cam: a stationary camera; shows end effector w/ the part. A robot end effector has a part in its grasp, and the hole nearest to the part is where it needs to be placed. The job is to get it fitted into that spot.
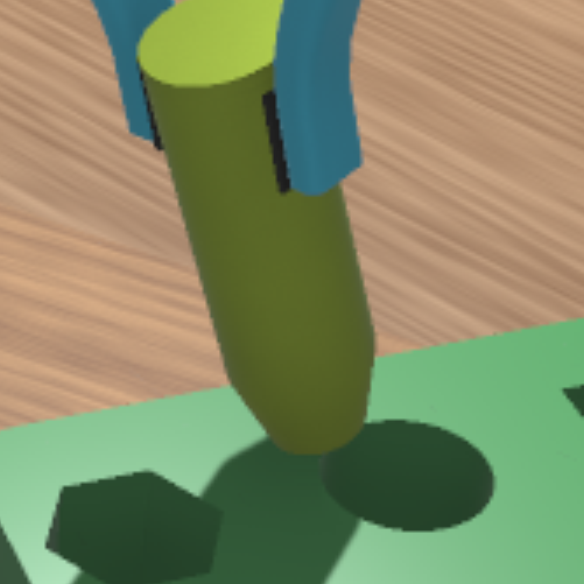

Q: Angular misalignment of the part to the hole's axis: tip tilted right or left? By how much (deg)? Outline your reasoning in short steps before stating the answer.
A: Tip at x=317, y=421
50 mm back along its center line: x=264, y=210
If it were straight, that would be at x=350, y=197
The difference has a component of 83.1 px left
At about 5.73 px/mm, that's 83.1 / 5.73 = 14.5 mm
Its top leans asin(14.5 / 50) = 17° that way, so its tip points right
Answer: 17° right
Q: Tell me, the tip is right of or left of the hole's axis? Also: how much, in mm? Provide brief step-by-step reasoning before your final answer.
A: Tip at x=317, y=421, hole at x=406, y=474
Gap along the axis ≈ 5.3 mm
Pushed straight in, it lands at x=314, y=443
Its miss has a component of 96.5 px left
Scale that way ≈ 5.37 px/mm
Offset = 96.5 / 5.37 = 18.0 mm
Answer: 18.0 mm left
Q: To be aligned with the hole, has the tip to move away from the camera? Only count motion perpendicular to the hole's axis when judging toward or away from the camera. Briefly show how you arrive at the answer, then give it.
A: Tip at x=317, y=421, hole at x=406, y=474
Gap along the axis ≈ 5.3 mm
Pushed straight in, it lands at x=314, y=443
Its miss has a component of 17.6 px away from the camera
Scale that way ≈ 3.34 px/mm
Offset = 17.6 / 3.34 = 5.3 mm
Answer: no
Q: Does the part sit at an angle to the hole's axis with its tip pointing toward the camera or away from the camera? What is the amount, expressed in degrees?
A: 5° away
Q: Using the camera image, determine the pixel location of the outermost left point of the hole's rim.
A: x=320, y=461
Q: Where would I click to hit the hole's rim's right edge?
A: x=494, y=487
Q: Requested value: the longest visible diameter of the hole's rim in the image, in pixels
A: 176
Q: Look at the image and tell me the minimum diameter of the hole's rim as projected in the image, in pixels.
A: 109
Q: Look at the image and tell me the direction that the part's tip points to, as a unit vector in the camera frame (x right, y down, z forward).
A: [0.29, 0.66, 0.70]
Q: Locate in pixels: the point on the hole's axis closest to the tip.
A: x=410, y=452
